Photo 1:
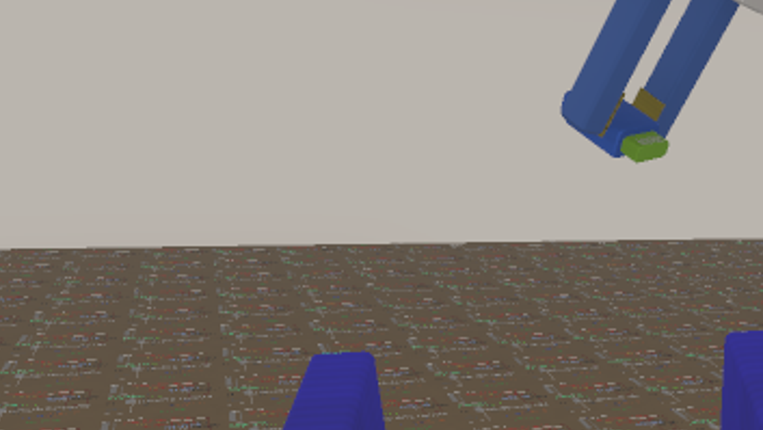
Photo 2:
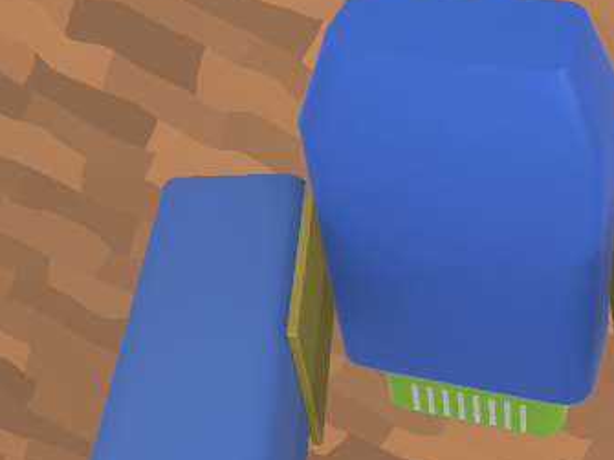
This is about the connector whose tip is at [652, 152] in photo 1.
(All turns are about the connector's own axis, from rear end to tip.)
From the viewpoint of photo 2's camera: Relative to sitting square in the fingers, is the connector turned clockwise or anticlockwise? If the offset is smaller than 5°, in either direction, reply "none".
clockwise
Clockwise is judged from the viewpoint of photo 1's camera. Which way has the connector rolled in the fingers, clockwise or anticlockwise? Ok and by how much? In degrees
17° anticlockwise
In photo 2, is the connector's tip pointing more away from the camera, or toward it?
away
